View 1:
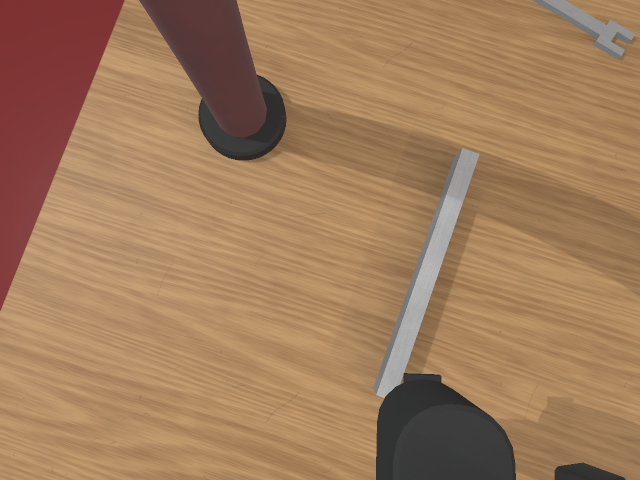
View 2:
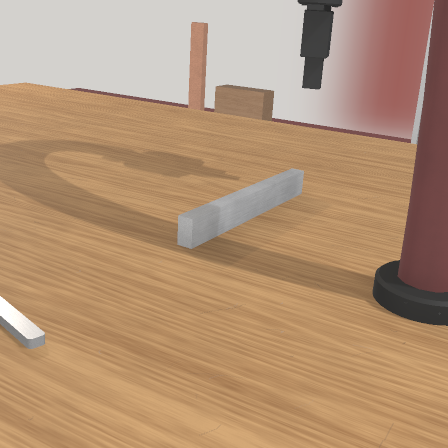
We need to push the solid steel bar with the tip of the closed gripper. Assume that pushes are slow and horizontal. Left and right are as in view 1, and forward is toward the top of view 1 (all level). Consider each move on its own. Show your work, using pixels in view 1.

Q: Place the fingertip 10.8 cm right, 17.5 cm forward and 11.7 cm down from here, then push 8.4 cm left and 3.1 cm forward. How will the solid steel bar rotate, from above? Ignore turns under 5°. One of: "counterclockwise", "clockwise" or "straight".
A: Center of mass: [425, 272]
Path: [483, 214] to [398, 183]
Looking along the push, its line passes 7.3 cm right of the center of mass.
Pushing on the right turns it counterclockwise.
Answer: counterclockwise

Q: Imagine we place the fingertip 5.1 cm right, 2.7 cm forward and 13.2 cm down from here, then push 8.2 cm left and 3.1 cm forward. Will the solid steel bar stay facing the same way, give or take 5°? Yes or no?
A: Center of mass: [425, 272]
Path: [426, 363] to [343, 332]
Looking along the push, its line passes 8.5 cm left of the center of mass.
Pushing on the left turns it clockwise.
Answer: No

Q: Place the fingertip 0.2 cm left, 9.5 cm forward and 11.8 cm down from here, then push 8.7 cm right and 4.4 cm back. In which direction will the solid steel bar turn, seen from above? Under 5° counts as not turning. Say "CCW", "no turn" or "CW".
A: Center of mass: [425, 272]
Path: [373, 295] to [464, 341]
Looking along the push, its line passes 4.4 cm right of the center of mass.
Pushing on the right turns it counterclockwise.
Answer: CCW
